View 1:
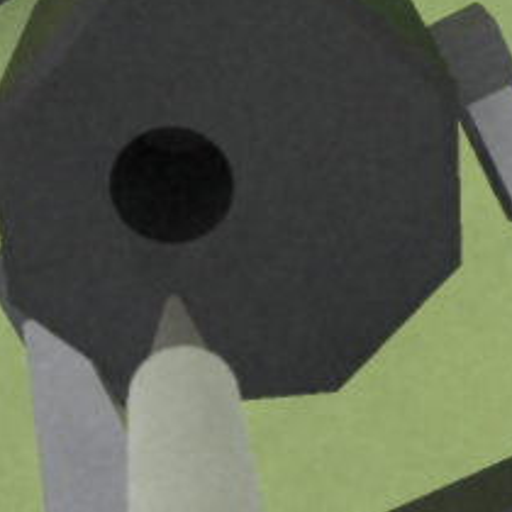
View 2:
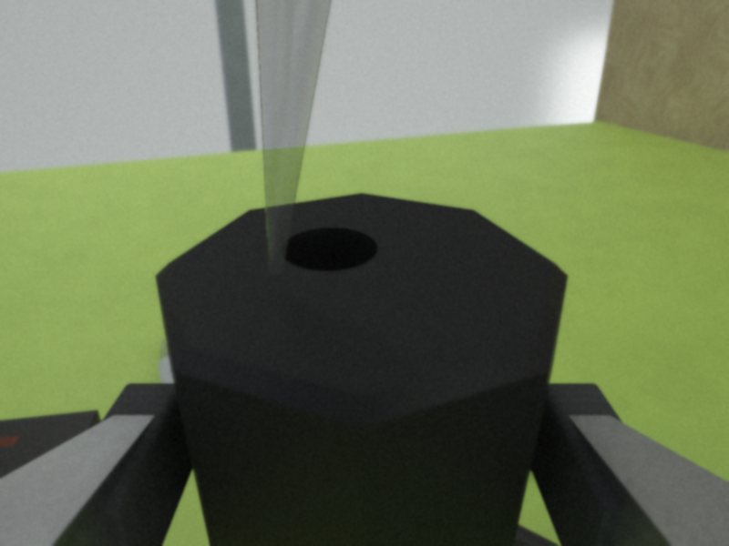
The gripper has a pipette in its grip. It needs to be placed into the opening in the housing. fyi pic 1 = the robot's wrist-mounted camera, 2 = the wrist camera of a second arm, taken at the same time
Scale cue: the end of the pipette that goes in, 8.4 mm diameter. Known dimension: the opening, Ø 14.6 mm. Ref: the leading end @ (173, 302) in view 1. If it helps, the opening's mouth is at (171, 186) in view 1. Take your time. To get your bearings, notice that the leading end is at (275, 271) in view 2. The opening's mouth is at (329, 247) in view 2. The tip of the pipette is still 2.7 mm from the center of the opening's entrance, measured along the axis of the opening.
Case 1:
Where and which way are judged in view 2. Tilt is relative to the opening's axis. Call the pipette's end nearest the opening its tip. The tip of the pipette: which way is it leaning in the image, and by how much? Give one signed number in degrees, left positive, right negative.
8°

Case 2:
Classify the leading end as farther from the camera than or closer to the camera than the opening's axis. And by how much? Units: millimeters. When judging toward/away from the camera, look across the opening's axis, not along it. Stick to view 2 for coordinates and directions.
11.3 mm closer

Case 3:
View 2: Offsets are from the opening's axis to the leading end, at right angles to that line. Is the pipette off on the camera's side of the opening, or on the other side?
the camera's side

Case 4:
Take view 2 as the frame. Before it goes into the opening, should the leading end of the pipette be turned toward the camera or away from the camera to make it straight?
away

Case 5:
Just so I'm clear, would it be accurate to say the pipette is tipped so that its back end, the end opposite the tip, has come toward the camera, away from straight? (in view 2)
No

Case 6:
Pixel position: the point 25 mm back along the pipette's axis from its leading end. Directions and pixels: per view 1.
(180, 368)

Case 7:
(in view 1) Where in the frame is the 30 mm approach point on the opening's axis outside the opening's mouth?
(165, 293)

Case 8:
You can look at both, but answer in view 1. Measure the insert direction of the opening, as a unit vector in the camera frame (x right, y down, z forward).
[-0.03, -0.40, 0.92]

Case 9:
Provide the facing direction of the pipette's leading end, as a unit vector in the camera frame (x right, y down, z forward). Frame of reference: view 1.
[-0.09, -0.25, 0.97]

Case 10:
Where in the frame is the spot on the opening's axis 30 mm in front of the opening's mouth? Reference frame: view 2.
(322, 31)

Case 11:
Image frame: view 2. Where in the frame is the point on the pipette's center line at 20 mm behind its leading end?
(285, 112)

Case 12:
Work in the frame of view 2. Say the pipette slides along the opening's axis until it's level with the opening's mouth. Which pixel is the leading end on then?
(277, 289)

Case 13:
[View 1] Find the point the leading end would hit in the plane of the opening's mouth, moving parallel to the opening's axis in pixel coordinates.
(174, 292)

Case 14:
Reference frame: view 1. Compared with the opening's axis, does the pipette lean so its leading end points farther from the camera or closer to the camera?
Farther

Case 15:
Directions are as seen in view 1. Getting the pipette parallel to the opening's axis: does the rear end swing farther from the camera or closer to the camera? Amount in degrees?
9° farther

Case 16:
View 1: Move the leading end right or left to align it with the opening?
Left

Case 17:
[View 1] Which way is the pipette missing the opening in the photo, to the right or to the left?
It's missing it to the right.
